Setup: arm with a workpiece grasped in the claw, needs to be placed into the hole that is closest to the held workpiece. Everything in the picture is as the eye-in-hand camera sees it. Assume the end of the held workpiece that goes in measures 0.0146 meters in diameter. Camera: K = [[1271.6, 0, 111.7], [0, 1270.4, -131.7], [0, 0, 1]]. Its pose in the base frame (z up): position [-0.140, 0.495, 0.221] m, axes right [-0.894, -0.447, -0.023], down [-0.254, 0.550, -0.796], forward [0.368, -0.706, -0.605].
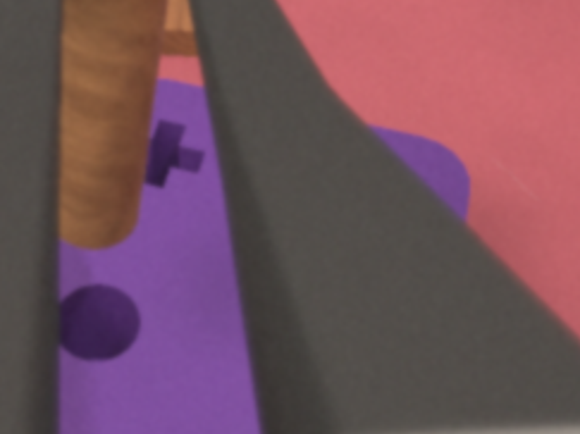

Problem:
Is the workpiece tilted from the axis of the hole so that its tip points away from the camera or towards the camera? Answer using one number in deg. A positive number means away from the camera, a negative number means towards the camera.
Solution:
0

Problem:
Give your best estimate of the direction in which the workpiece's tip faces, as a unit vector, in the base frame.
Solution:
[0.08, 0.05, -1.00]

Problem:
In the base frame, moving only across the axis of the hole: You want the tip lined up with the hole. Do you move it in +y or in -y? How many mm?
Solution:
-y, 2.8 mm

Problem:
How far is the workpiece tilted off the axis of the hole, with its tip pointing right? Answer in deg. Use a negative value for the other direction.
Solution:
-6

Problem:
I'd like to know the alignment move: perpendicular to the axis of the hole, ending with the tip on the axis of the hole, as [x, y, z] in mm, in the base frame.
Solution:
[1.5, -2.8, 0.0]

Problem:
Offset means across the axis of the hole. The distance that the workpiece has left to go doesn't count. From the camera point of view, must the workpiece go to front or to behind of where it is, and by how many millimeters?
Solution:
To behind, 3.2 mm
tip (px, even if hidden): (91, 218)
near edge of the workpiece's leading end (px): (92, 247)
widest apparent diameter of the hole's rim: 87 px
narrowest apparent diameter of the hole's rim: 77 px
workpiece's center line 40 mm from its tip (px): (110, 32)
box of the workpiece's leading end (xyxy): [57, 191, 125, 247]
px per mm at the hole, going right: 5.8
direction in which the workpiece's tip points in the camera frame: [-0.07, 0.80, 0.59]
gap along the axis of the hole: 32.5 mm
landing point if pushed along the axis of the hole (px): (97, 338)
